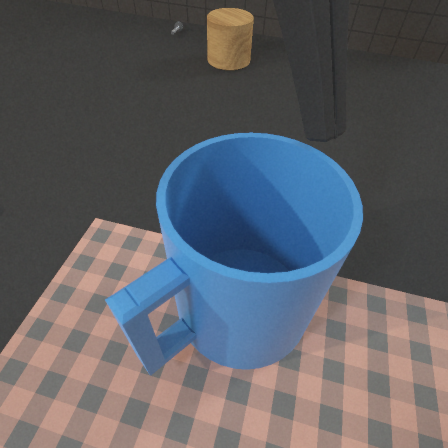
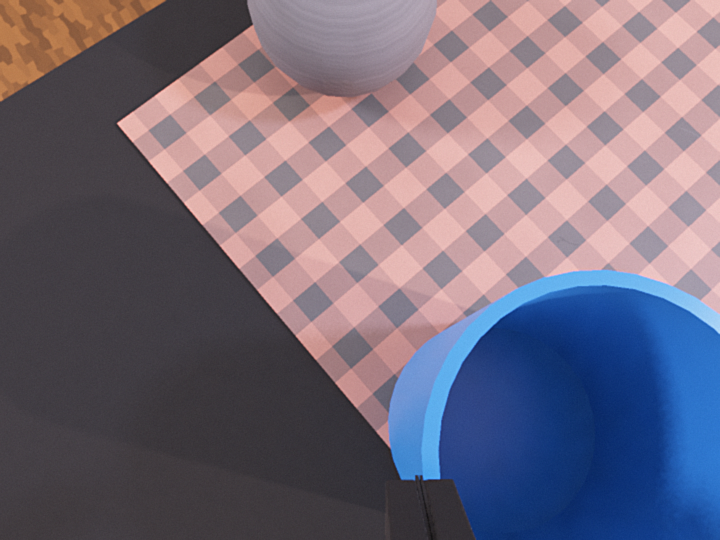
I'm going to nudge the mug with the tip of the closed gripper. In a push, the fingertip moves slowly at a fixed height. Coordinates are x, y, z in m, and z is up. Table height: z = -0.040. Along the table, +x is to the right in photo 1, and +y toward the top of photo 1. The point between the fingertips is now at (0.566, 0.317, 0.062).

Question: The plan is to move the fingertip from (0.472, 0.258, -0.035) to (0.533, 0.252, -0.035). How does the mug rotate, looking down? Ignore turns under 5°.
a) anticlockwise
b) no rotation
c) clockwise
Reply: a
